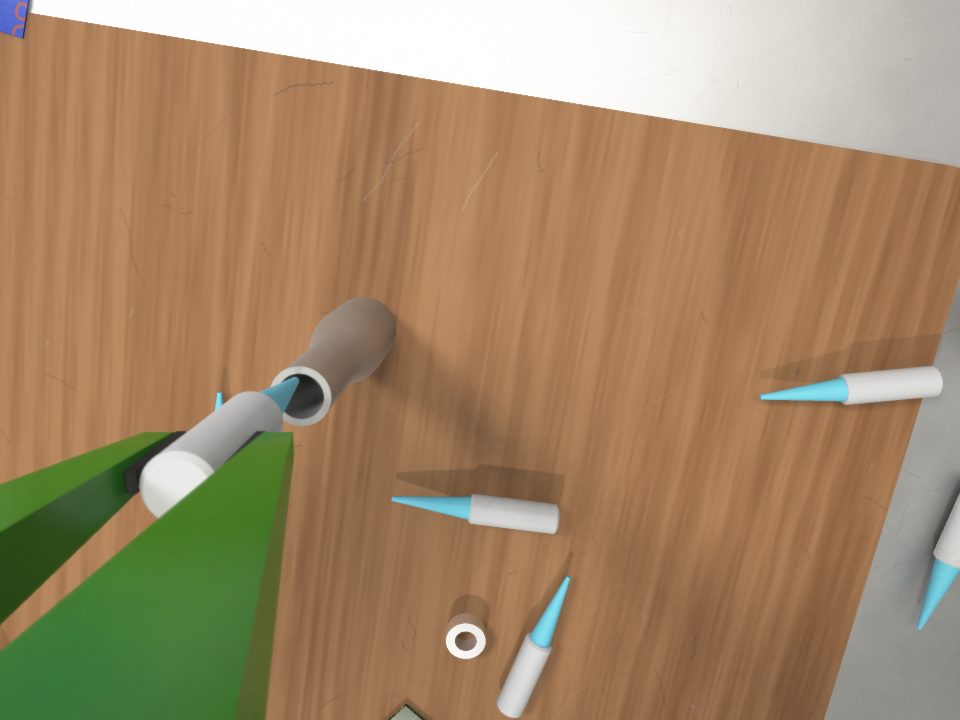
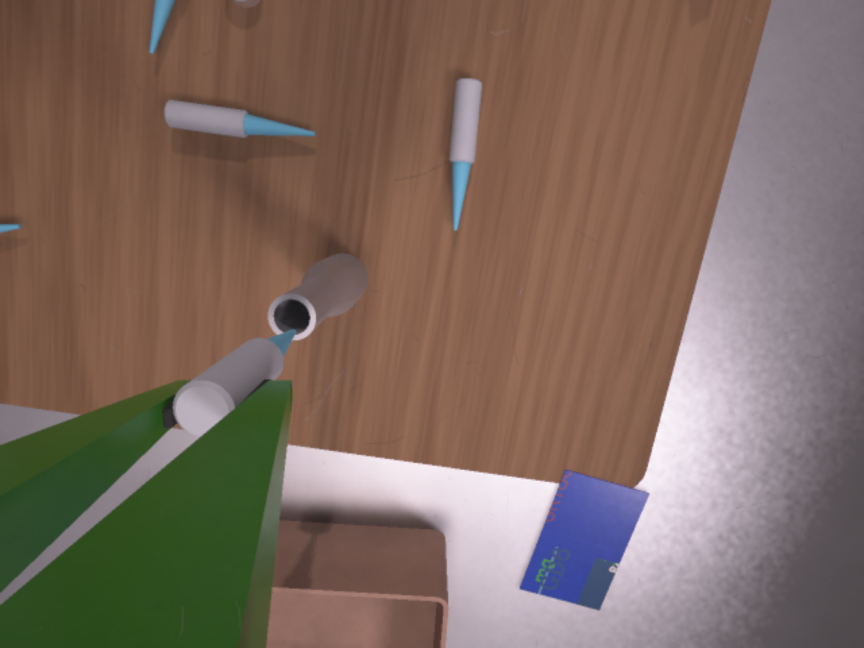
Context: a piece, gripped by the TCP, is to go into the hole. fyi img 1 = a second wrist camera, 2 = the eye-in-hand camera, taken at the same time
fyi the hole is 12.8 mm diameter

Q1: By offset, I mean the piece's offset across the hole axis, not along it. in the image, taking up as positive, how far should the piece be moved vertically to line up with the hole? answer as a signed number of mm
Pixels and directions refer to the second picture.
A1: +5 mm
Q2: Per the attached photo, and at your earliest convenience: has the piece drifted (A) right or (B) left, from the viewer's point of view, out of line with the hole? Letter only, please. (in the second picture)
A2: A
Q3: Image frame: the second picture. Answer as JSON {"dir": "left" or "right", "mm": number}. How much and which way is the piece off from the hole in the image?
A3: {"dir": "right", "mm": 1}
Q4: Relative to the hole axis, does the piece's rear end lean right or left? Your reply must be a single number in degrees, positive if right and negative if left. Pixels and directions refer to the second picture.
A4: 0
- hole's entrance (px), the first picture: [300, 396]
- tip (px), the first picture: [295, 380]
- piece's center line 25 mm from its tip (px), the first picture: [267, 406]
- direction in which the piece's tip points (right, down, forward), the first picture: [0.00, -0.21, 0.98]
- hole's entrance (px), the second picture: [291, 317]
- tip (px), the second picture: [293, 332]
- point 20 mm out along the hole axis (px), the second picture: [275, 330]
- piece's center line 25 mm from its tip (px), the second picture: [271, 350]
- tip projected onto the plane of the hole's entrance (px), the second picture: [294, 330]
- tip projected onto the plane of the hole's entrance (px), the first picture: [297, 379]
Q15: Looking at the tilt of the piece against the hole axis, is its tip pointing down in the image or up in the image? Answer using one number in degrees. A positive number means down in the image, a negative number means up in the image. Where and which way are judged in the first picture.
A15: 0
